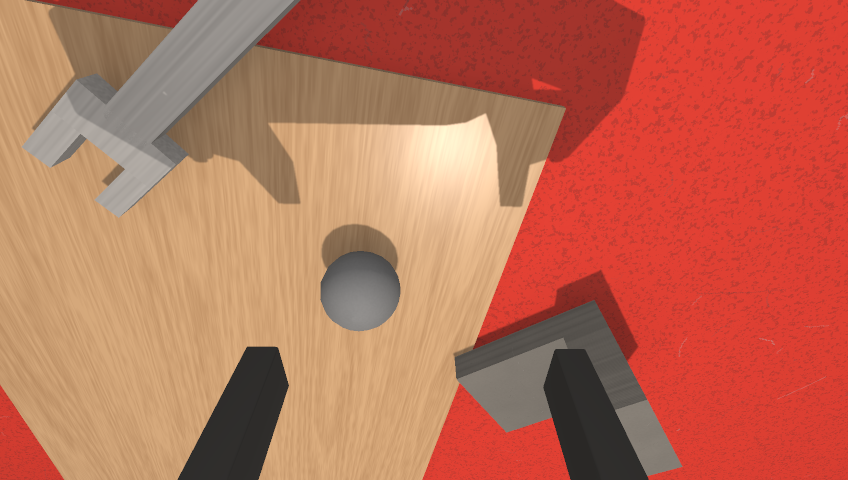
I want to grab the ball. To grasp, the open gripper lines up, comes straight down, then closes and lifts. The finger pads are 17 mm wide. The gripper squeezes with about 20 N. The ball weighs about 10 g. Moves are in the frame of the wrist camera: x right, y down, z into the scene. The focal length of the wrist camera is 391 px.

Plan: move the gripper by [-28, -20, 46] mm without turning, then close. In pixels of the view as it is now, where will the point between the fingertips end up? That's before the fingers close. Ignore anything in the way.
[347, 279]

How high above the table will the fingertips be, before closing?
18 mm

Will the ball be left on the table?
No.

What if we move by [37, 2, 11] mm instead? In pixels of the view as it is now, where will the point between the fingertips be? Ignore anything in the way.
[542, 361]

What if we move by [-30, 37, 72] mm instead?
[353, 397]
